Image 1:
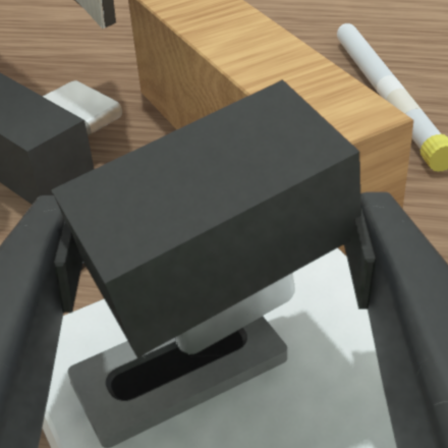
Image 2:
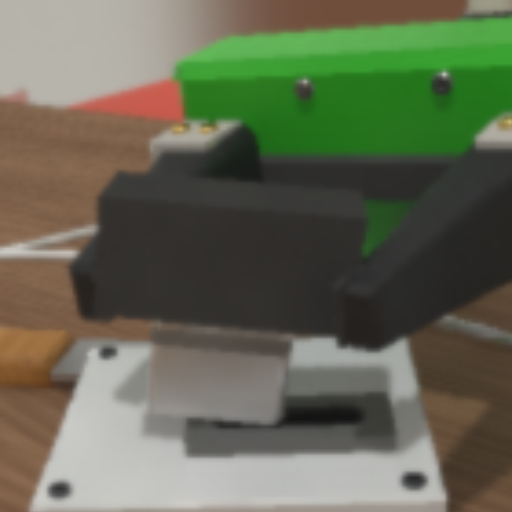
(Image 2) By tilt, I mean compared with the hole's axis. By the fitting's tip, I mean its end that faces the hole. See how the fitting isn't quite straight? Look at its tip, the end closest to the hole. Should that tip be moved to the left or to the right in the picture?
Right
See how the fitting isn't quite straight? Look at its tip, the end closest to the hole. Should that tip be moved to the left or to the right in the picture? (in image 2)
Right
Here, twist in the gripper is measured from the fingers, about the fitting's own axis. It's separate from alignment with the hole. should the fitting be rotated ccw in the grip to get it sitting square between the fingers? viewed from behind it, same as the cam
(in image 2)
no
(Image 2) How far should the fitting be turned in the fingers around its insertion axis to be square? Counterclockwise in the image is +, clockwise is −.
-28°
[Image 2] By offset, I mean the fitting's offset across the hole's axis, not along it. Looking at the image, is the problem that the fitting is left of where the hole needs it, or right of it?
It's left of it.
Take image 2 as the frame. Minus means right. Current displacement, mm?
15.6 mm
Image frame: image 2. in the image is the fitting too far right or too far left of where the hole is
too far left
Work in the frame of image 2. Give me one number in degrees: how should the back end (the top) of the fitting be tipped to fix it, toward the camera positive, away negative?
+4°
